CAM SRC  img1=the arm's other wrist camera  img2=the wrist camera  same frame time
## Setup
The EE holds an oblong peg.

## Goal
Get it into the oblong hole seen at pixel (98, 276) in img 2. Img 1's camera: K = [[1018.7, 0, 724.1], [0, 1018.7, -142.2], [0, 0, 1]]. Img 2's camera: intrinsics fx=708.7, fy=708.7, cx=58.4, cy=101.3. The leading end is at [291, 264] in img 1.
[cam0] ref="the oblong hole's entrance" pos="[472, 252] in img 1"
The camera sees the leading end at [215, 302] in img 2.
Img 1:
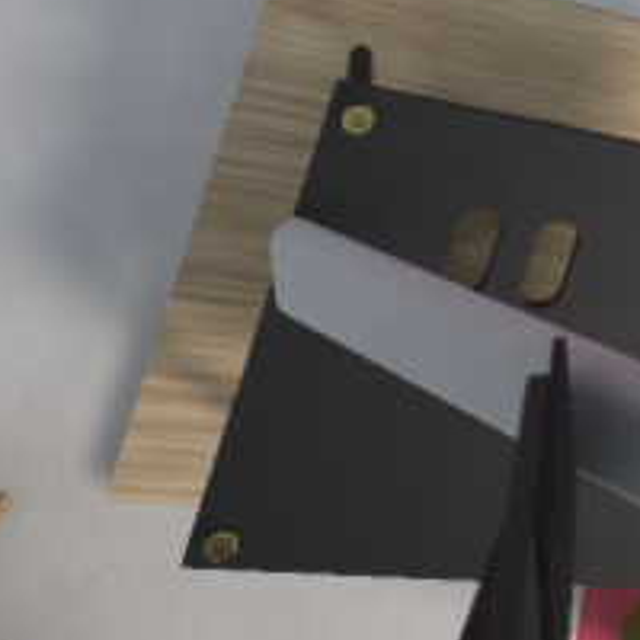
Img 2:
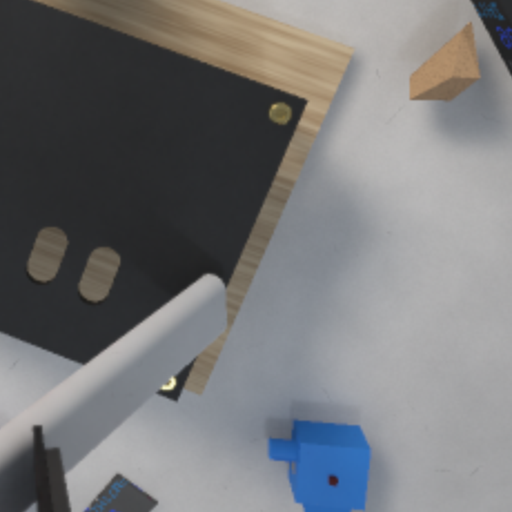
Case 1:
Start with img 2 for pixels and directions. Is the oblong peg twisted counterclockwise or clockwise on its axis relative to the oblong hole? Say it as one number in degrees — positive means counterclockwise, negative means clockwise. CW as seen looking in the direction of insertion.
22
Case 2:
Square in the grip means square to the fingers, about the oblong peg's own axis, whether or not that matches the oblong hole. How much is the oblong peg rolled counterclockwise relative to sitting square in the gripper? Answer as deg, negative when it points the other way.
2
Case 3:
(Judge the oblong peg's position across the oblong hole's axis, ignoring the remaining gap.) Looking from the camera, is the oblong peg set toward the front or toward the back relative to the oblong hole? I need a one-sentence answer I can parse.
It is set toward the back.
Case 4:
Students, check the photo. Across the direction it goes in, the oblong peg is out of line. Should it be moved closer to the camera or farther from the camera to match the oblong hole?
Closer
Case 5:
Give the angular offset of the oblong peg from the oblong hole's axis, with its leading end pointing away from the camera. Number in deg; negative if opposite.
-3
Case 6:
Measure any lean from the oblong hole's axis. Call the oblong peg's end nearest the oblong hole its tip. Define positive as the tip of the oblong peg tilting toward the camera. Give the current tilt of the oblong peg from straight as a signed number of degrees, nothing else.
3
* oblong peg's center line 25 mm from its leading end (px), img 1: [370, 302]
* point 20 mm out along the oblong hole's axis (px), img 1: [482, 307]
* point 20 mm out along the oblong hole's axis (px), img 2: [93, 309]
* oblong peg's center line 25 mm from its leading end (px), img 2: [165, 343]
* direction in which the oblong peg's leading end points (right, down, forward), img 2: [0.65, -0.19, 0.74]
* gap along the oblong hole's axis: 2 mm
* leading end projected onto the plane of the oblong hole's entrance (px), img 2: [214, 298]
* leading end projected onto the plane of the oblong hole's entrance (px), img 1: [291, 257]
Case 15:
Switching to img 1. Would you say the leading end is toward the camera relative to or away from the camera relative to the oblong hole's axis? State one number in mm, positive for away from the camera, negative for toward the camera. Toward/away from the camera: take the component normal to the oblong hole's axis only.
-4
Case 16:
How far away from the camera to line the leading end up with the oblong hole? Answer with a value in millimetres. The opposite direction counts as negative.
4
